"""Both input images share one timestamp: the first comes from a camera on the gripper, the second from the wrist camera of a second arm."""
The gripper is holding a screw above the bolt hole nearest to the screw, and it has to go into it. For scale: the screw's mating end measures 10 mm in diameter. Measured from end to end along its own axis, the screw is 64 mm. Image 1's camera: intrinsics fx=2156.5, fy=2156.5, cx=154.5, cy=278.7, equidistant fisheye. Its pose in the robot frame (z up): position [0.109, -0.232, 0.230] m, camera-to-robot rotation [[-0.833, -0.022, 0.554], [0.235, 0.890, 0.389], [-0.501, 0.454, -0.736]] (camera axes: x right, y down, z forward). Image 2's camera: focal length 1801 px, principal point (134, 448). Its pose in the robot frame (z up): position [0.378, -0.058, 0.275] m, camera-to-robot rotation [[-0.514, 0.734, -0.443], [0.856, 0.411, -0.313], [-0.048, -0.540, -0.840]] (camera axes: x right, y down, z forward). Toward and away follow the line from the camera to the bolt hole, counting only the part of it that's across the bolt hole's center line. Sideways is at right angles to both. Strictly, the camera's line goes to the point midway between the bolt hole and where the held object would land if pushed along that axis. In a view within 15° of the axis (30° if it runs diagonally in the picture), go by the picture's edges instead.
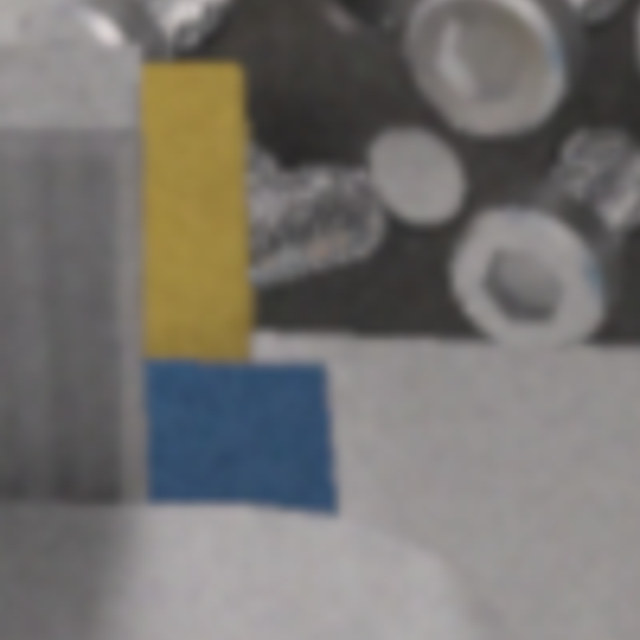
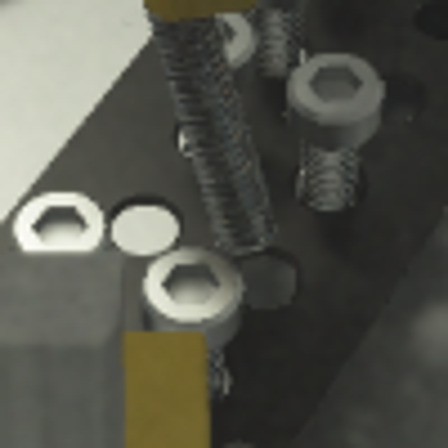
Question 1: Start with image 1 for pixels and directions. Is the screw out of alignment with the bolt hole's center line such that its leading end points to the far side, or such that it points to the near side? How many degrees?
far side, 18°
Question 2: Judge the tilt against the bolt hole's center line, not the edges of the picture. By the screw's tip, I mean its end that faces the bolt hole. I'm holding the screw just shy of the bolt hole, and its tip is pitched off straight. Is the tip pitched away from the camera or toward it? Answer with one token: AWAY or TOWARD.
AWAY
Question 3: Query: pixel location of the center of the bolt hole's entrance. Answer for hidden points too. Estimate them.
(410, 181)
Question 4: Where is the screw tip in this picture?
(344, 210)
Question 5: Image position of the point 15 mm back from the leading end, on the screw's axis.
(287, 224)
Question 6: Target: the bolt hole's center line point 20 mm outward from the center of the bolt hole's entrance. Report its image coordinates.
(330, 264)
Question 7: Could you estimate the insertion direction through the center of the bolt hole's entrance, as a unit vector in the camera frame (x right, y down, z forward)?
[0.50, -0.45, 0.74]
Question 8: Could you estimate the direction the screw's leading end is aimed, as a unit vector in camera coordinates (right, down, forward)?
[0.45, -0.12, 0.88]
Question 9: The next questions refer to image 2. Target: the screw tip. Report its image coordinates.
(247, 237)
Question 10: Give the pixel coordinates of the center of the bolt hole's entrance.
(263, 276)
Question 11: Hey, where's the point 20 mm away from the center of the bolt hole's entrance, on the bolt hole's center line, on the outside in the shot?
(265, 197)
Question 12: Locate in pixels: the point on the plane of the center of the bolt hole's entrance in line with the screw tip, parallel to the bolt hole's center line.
(247, 281)
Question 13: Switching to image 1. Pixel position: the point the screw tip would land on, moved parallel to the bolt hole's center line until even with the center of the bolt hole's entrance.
(390, 165)
